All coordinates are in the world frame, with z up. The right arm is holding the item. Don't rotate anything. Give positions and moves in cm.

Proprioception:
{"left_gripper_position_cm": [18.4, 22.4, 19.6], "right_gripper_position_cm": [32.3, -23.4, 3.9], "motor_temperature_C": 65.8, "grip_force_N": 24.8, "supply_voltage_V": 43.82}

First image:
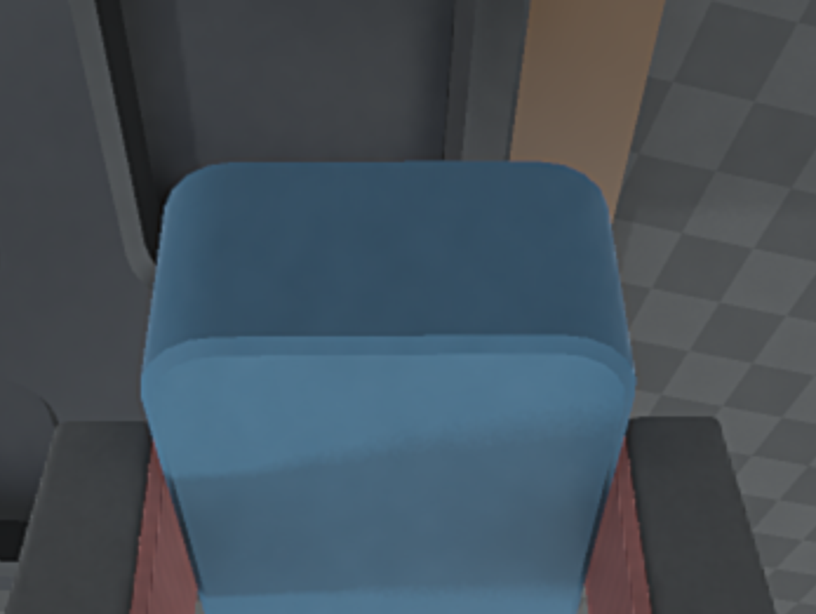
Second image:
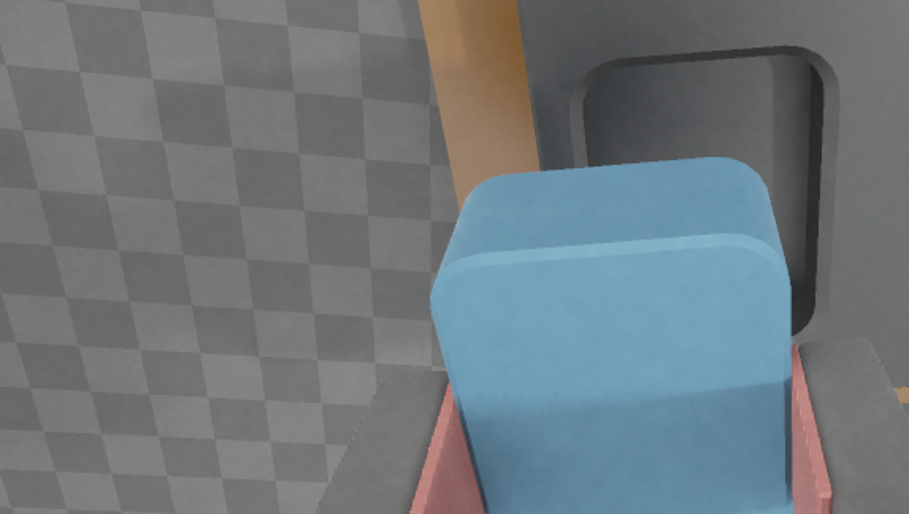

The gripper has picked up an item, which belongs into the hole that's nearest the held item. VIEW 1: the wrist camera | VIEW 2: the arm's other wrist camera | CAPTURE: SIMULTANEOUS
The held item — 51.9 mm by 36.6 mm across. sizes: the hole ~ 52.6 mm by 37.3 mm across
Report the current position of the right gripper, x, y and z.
[32.3, -23.4, 3.9]

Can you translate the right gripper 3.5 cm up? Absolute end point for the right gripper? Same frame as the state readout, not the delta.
[32.3, -23.4, 7.4]

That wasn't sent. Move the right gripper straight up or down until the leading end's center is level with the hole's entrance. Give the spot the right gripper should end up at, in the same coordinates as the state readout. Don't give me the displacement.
[32.3, -23.4, 0.5]
